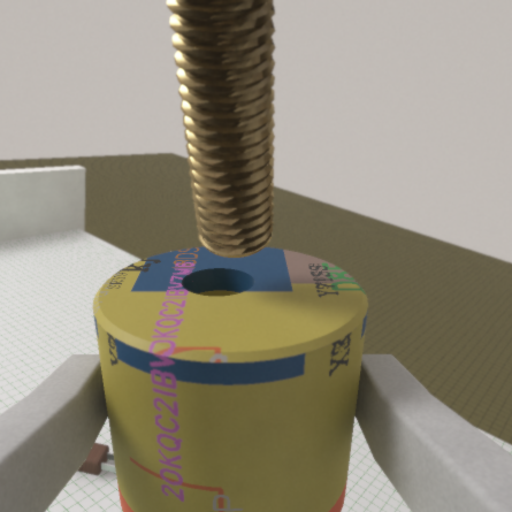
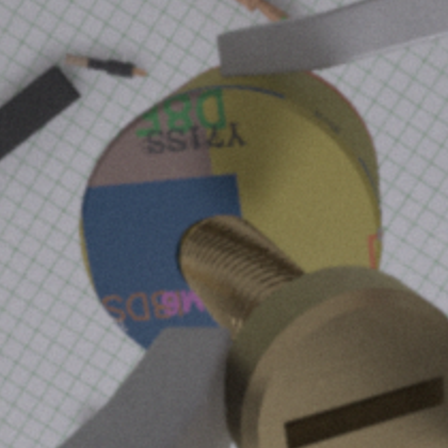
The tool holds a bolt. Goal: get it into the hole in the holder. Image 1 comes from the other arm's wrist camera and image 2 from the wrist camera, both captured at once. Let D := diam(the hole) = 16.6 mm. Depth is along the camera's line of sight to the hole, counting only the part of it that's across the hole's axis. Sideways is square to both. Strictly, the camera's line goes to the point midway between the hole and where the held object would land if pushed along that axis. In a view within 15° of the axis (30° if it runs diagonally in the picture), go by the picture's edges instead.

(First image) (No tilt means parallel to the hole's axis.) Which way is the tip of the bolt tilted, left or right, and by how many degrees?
Right, 3 degrees
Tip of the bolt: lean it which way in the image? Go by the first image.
Left
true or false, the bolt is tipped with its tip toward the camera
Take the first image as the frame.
false
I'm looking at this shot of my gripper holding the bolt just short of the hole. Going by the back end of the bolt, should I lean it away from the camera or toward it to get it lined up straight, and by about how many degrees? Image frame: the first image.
Away from the camera, 23°
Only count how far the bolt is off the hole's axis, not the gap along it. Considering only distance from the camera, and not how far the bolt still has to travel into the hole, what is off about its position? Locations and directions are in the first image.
It is too close to the camera
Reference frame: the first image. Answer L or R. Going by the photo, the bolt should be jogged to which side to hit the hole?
L
